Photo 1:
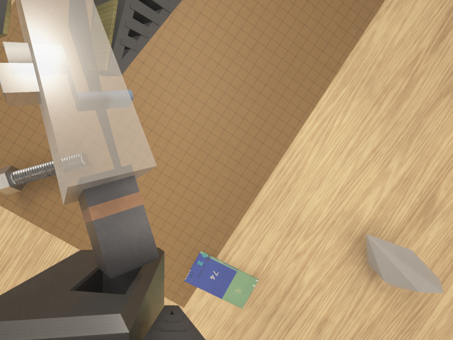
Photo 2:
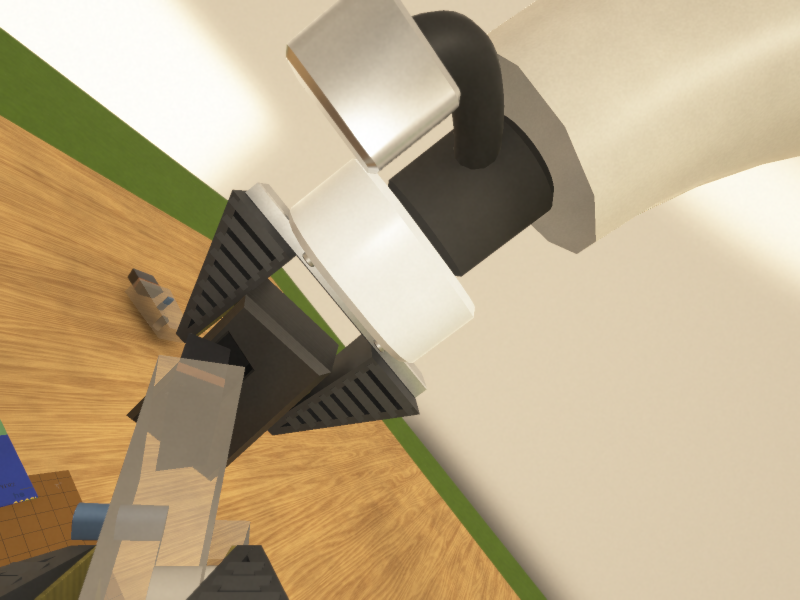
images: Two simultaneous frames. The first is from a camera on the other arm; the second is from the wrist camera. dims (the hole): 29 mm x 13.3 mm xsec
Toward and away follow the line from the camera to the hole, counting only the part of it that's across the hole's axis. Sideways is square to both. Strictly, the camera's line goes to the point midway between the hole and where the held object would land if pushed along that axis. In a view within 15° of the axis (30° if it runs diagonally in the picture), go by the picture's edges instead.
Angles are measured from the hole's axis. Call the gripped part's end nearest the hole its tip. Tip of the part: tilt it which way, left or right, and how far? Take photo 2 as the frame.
17° to the right

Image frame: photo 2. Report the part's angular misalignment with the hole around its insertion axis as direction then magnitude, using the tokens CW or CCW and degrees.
CCW 28

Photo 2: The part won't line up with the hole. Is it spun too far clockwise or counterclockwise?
It's spun 28° too far counterclockwise.

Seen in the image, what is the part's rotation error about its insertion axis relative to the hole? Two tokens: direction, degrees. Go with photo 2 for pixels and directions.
anticlockwise 28

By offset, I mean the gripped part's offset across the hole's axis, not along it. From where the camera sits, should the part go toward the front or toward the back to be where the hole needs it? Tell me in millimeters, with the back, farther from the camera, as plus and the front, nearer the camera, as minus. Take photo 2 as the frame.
+1.7 mm

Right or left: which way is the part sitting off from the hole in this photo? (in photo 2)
left

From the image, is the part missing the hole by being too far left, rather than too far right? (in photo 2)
Yes

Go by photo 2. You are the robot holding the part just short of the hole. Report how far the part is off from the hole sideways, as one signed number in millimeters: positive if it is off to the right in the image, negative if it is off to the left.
-3.5 mm
